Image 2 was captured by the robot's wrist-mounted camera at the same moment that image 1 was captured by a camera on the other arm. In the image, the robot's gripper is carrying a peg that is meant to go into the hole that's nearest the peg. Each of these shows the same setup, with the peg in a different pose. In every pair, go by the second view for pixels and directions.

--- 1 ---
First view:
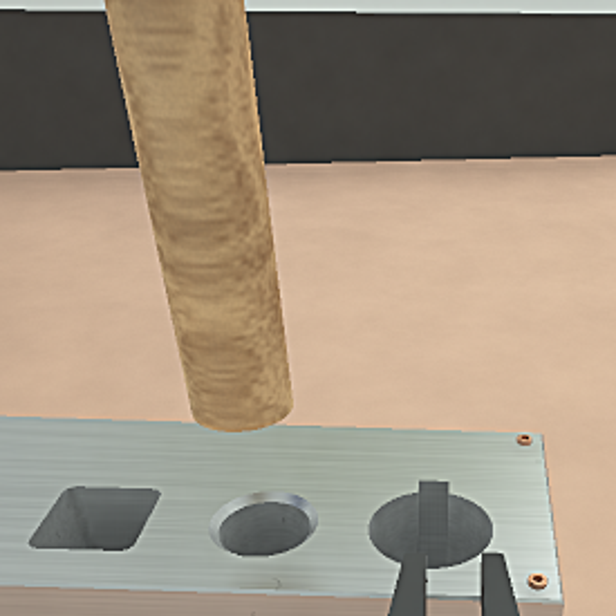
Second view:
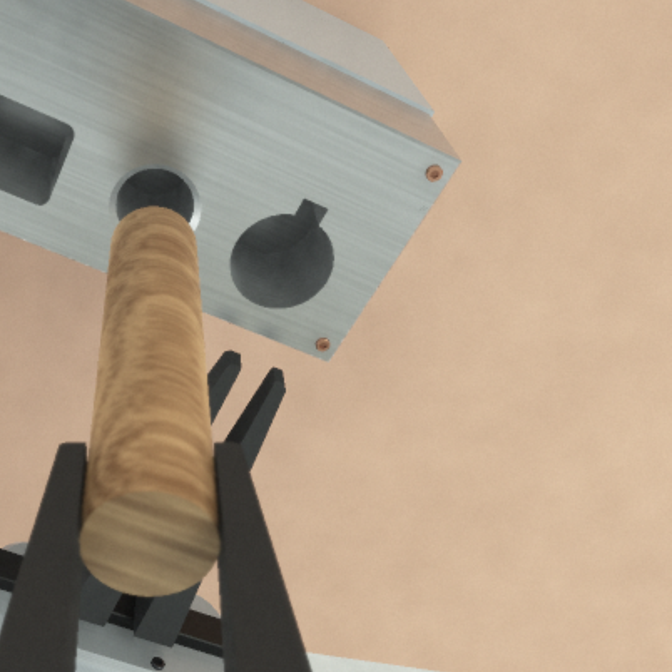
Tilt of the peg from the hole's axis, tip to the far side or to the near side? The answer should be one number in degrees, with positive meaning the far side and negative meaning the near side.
+1.5
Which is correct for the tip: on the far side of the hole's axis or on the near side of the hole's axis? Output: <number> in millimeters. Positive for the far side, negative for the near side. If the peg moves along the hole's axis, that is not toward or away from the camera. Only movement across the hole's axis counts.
-3
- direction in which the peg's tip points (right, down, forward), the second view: [0.01, -0.58, 0.82]

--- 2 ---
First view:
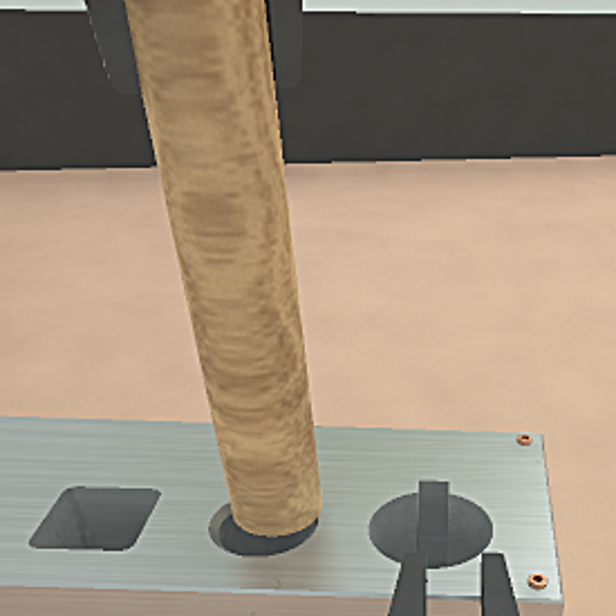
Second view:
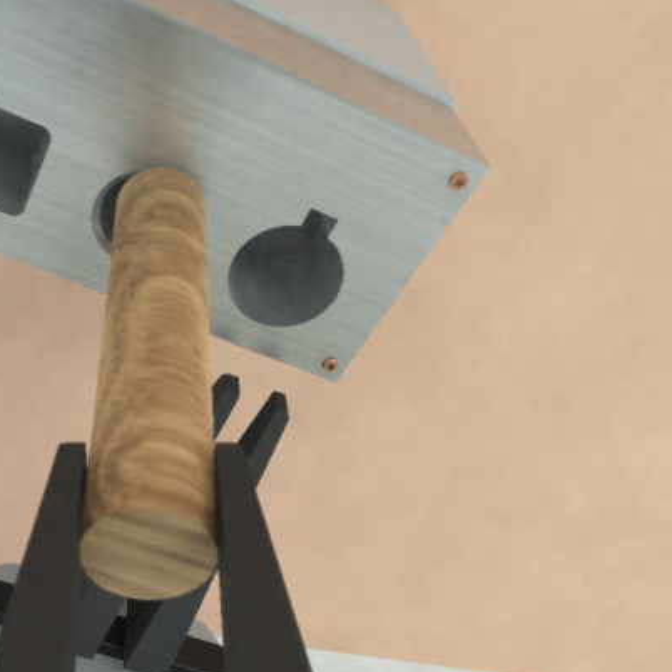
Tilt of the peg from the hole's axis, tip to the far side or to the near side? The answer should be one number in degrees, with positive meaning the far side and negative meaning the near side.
-2.0
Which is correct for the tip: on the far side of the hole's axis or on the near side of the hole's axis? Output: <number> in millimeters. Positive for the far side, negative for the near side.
-4
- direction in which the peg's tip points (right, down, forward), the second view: [0.03, -0.67, 0.74]
